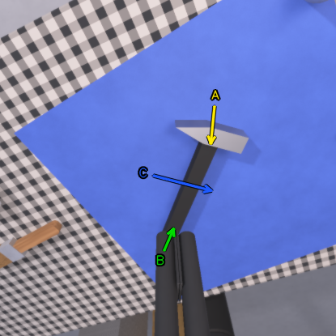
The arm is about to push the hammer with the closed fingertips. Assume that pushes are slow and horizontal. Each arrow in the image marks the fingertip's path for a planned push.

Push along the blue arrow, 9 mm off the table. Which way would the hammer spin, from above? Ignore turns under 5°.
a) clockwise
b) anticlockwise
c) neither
b

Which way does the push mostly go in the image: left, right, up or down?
right
